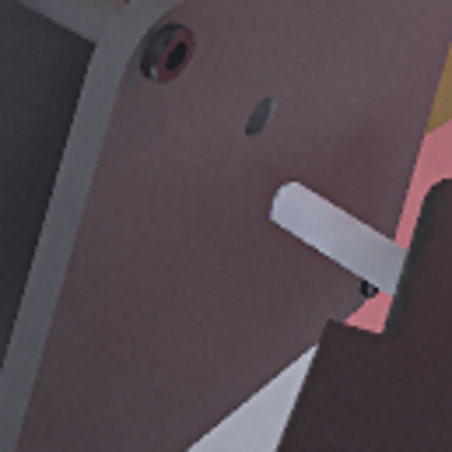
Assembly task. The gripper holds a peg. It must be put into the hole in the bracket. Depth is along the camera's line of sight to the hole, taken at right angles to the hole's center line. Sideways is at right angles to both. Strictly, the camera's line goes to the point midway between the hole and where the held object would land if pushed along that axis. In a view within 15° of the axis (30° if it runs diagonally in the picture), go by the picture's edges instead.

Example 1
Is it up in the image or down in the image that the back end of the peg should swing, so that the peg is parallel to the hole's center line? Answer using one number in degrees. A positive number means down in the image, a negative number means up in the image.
-3
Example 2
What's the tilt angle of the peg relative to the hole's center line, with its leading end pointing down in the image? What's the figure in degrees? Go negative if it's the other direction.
-3
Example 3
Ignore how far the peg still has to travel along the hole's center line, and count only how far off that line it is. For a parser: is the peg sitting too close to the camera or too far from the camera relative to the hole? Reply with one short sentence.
It is too close to the camera.
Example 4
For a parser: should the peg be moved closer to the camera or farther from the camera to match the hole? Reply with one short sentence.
It should be moved farther from the camera.
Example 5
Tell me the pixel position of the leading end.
(280, 198)
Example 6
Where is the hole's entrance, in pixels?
(261, 117)
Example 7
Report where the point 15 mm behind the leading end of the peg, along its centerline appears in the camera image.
(383, 263)
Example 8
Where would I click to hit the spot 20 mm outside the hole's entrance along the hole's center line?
(388, 184)
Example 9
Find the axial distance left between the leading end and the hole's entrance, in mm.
11.4 mm
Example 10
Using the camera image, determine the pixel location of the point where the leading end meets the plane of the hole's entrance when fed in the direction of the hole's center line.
(206, 157)
